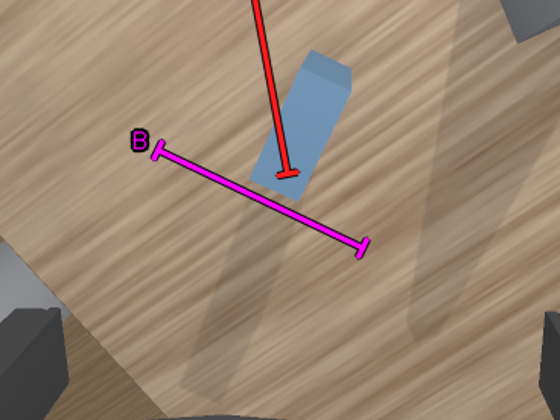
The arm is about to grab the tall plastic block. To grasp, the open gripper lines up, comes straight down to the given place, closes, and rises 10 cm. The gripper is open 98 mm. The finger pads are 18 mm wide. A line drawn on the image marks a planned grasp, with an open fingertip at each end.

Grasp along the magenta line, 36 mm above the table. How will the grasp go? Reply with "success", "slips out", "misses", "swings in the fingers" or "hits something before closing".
misses
